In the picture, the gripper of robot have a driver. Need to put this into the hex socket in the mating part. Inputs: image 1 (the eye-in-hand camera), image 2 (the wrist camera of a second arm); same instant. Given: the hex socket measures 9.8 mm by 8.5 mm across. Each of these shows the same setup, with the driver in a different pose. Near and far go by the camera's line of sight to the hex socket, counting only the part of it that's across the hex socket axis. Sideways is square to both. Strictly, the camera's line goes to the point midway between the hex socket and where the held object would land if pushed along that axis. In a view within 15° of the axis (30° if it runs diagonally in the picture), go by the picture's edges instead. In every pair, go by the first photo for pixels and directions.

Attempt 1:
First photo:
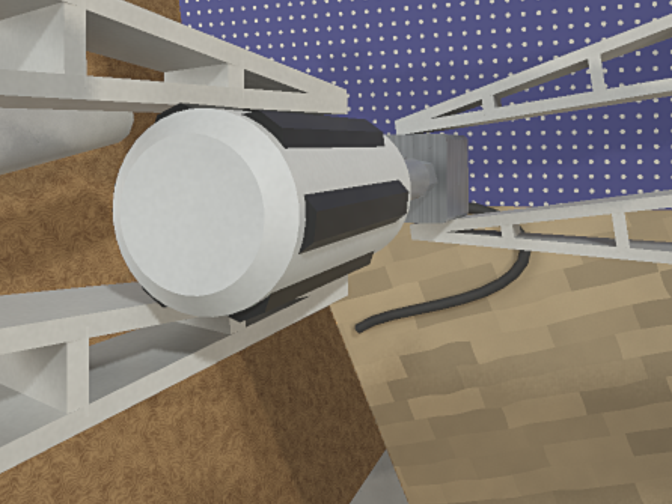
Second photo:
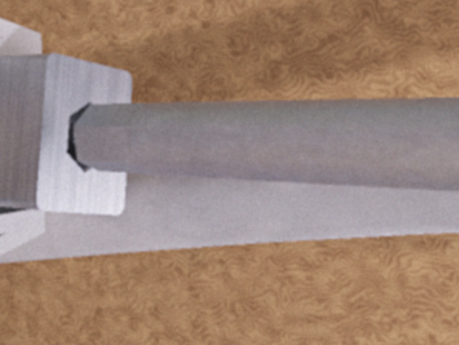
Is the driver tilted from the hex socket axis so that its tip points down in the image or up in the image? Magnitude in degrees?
Up, 1 degree

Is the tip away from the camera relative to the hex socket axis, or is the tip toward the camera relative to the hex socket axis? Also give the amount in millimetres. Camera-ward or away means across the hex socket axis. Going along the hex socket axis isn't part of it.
Toward, 5 mm

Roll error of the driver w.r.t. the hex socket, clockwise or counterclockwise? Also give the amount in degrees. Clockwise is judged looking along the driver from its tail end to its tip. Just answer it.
Counterclockwise, 16 degrees

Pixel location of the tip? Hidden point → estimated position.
[419, 177]

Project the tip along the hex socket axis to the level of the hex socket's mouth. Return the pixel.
[424, 177]

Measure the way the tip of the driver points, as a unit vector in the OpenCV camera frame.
[0.37, -0.02, 0.93]

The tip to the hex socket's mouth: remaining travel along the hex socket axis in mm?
4 mm

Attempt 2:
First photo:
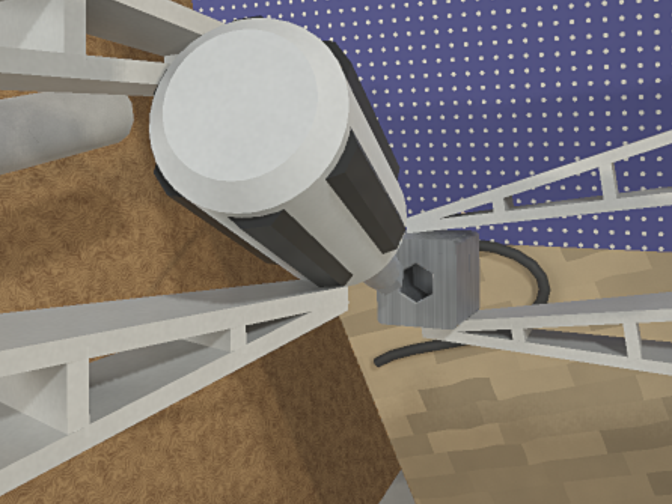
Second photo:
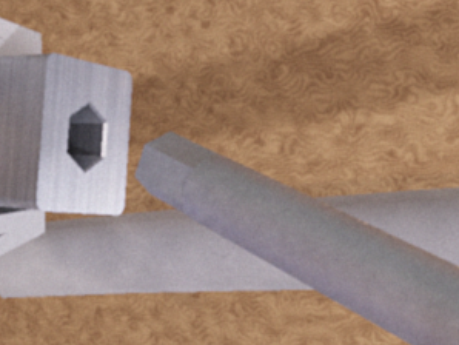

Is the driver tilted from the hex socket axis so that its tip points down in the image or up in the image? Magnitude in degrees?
Down, 12 degrees

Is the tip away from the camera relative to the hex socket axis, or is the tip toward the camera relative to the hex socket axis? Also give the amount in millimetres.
Away, 3 mm

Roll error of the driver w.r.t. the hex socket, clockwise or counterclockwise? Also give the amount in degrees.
Counterclockwise, 2 degrees

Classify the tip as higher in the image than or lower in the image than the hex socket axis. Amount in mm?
Higher, 4 mm

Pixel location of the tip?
[386, 276]

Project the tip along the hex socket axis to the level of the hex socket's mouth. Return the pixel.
[398, 271]

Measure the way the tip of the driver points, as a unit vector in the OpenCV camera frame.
[0.25, 0.30, 0.92]

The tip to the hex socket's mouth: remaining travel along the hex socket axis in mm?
9 mm

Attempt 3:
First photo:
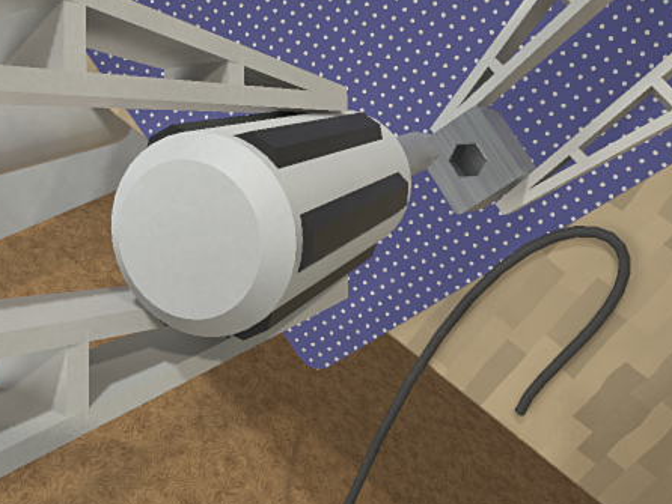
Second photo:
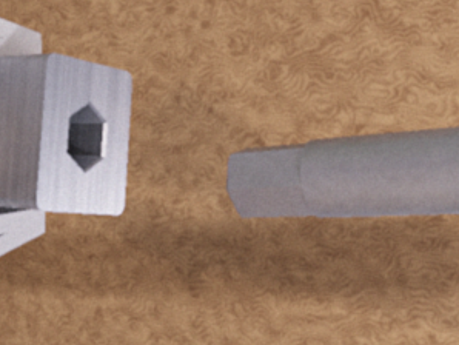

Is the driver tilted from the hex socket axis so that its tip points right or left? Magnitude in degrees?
Left, 3 degrees

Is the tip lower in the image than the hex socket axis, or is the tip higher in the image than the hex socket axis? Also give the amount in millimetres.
Higher, 3 mm

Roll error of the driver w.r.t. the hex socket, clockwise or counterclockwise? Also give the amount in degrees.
Clockwise, 16 degrees

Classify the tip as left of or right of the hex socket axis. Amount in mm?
Left, 5 mm

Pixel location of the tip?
[422, 149]

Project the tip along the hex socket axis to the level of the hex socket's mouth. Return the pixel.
[447, 150]

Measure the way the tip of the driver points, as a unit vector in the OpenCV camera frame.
[0.38, -0.11, 0.92]

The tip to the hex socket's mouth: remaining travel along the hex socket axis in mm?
23 mm

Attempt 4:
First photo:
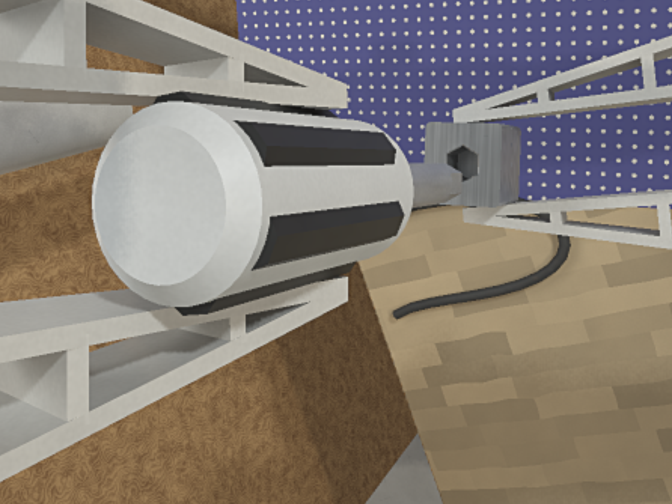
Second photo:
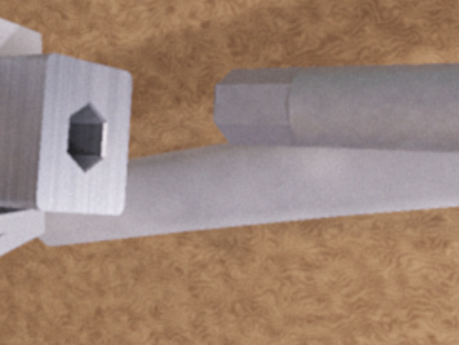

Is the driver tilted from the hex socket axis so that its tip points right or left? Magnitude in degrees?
Right, 1 degree

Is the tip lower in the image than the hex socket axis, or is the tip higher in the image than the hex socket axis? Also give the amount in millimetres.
Lower, 4 mm

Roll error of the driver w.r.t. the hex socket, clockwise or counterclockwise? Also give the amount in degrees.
Counterclockwise, 2 degrees

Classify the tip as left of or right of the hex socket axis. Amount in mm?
Right, 2 mm

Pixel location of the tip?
[445, 182]

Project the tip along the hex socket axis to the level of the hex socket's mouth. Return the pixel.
[471, 180]

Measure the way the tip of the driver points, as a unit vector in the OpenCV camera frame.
[0.46, 0.00, 0.89]

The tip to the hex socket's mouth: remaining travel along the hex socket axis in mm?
23 mm
